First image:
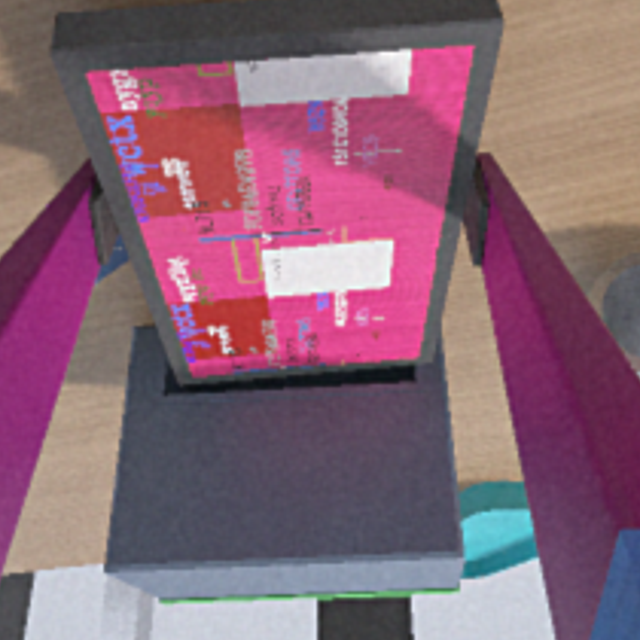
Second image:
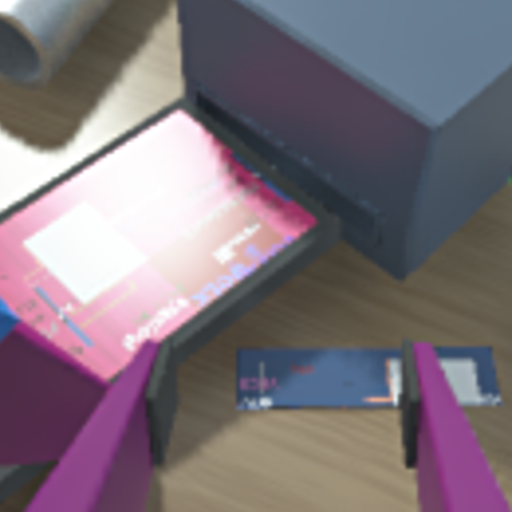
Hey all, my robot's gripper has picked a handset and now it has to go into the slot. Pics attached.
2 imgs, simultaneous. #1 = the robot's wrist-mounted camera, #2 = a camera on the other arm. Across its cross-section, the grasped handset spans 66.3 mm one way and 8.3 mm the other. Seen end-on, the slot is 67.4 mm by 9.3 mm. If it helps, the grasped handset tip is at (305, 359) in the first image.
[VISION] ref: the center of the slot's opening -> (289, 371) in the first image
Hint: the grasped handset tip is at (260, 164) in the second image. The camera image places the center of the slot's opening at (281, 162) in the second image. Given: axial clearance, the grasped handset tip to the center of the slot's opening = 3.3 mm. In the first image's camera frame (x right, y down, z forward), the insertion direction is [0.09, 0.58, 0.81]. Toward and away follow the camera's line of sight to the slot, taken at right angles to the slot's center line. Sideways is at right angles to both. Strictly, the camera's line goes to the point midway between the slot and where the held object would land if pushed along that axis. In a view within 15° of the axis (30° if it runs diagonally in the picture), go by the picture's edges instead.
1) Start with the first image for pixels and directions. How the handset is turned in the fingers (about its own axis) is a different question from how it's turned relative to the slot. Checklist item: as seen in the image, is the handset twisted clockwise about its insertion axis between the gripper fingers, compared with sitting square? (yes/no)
No
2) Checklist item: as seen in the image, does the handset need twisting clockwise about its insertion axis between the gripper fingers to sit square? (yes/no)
Yes
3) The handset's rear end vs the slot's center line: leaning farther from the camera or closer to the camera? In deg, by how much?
Farther, 1 degree
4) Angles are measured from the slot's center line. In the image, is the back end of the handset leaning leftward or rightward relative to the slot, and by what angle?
Rightward, 6°
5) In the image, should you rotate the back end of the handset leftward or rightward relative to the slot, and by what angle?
Leftward, 6°
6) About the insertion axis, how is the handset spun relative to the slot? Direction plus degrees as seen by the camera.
CCW 4°
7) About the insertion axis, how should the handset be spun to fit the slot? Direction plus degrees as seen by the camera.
CW 4°
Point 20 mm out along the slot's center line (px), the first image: (278, 344)
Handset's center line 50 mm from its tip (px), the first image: (298, 266)
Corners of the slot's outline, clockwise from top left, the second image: (195, 89), (375, 218), (371, 239), (197, 113)
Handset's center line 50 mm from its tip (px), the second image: (117, 263)
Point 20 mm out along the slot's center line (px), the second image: (231, 201)
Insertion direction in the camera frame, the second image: [0.65, -0.60, 0.46]
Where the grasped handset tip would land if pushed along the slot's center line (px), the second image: (268, 158)
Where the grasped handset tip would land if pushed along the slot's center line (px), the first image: (307, 363)
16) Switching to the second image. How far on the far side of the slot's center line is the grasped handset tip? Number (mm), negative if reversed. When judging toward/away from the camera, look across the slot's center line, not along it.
4.1
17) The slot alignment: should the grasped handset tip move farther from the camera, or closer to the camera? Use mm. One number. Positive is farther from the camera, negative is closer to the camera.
-4.1
